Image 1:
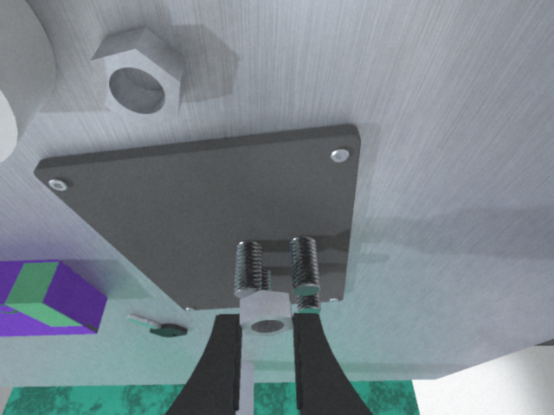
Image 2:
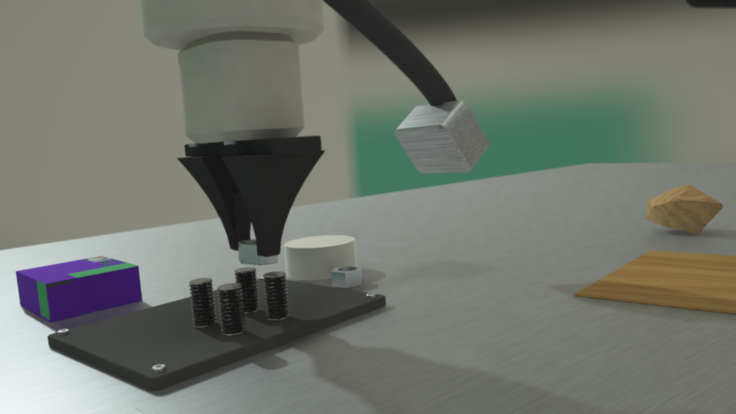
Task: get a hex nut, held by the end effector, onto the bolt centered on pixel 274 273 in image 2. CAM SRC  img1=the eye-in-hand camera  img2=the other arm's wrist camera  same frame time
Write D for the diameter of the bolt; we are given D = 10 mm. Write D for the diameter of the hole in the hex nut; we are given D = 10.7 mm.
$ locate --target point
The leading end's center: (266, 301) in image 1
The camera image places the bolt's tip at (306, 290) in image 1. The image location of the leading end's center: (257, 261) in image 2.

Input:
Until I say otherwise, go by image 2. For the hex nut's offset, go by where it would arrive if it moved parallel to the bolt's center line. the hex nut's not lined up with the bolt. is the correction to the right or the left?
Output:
to the right

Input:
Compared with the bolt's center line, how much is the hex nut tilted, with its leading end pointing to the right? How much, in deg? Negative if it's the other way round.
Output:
-6

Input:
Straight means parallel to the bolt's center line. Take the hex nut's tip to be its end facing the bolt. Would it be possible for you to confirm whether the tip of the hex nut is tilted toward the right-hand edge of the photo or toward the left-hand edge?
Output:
It is tilted toward the left-hand edge.

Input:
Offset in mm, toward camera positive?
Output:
-12.4 mm

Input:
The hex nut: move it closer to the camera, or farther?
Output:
Closer
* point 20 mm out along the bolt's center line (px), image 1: (311, 352)
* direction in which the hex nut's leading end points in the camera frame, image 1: [-0.08, -0.75, 0.66]
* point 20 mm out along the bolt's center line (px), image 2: (270, 227)
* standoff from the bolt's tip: 3.7 mm
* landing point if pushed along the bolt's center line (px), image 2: (258, 269)
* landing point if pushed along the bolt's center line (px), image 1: (266, 290)

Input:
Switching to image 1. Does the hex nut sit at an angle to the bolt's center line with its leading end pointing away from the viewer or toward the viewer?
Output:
away
